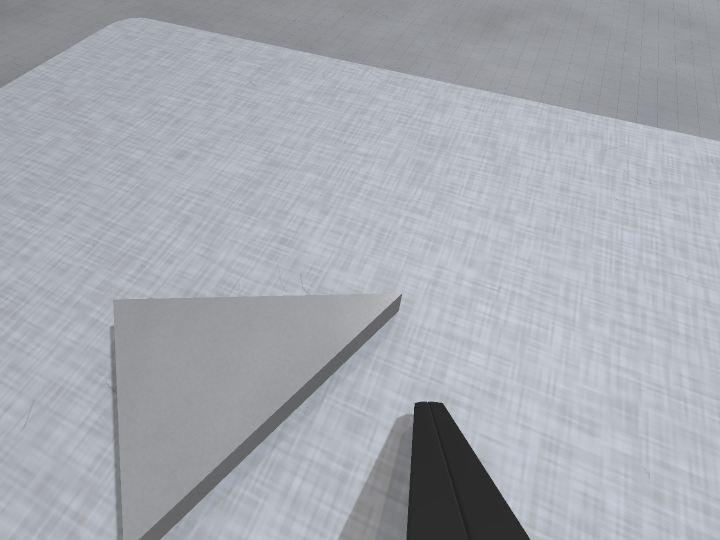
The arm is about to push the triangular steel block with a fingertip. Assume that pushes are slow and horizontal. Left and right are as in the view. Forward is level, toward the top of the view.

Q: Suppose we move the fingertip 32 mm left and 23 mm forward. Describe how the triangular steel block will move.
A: It slides, and turns counterclockwise by about 20° (seen from above).

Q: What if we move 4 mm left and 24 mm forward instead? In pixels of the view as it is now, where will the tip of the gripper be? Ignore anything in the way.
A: [403, 326]

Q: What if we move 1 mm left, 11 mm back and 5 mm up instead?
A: [428, 457]
